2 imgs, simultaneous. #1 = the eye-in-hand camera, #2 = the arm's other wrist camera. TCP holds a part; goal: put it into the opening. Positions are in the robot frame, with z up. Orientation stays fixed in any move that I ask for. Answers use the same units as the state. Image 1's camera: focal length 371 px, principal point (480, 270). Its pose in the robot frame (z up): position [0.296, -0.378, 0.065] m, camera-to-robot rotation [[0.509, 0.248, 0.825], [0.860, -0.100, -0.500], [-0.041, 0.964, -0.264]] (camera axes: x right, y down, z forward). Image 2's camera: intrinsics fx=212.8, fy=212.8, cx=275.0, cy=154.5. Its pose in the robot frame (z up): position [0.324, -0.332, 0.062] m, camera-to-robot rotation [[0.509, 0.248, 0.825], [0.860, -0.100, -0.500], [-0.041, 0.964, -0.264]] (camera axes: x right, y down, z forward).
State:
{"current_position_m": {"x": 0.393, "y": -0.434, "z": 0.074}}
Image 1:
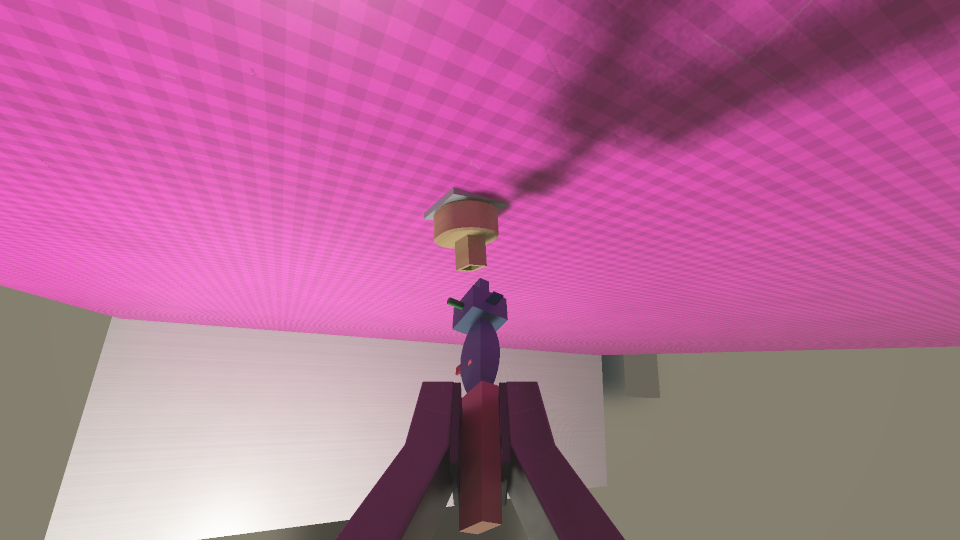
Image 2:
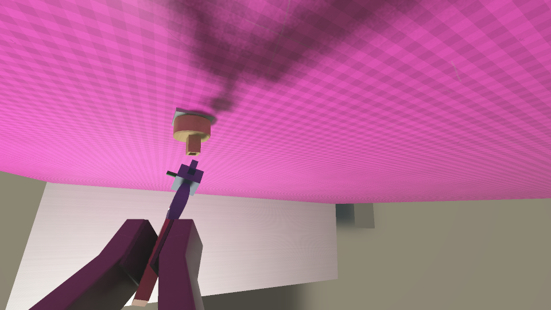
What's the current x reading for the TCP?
0.393 m
